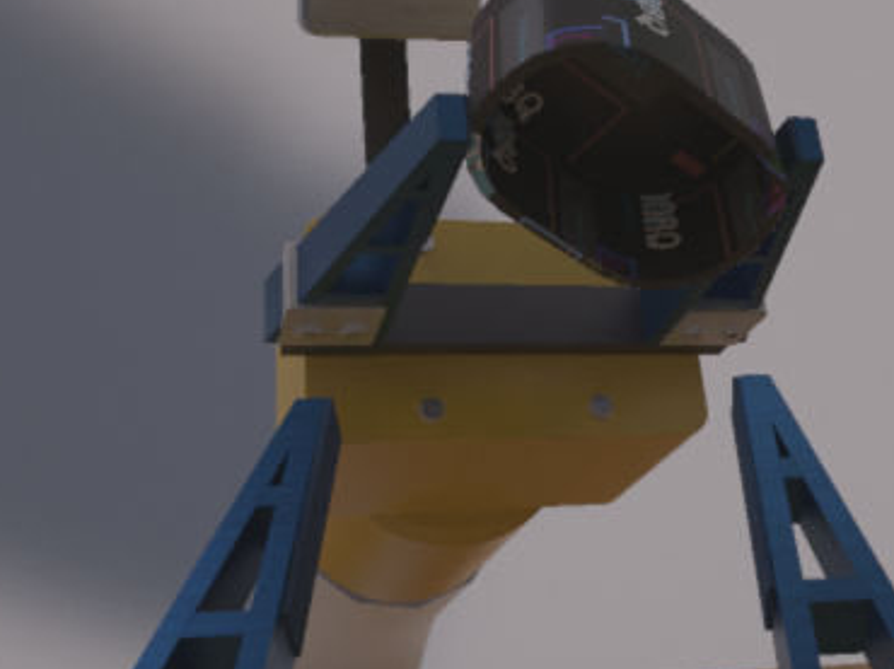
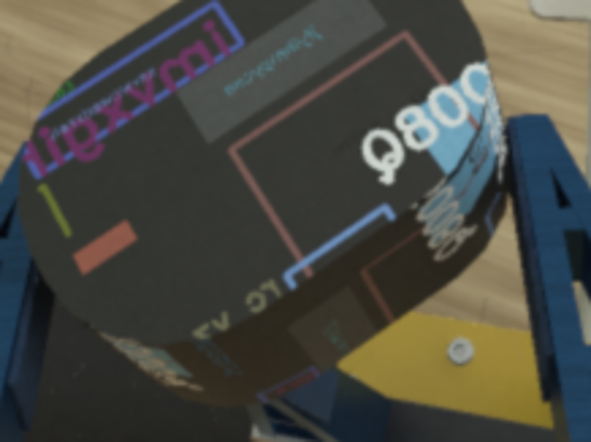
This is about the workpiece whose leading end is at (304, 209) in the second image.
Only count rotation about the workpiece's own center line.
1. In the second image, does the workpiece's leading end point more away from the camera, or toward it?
Away
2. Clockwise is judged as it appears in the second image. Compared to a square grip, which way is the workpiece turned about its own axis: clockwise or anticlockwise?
Anticlockwise
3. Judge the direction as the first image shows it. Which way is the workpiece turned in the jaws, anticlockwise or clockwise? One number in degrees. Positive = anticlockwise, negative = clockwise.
-30
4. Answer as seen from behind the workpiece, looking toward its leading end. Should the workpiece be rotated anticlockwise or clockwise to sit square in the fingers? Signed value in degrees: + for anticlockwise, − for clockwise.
-30
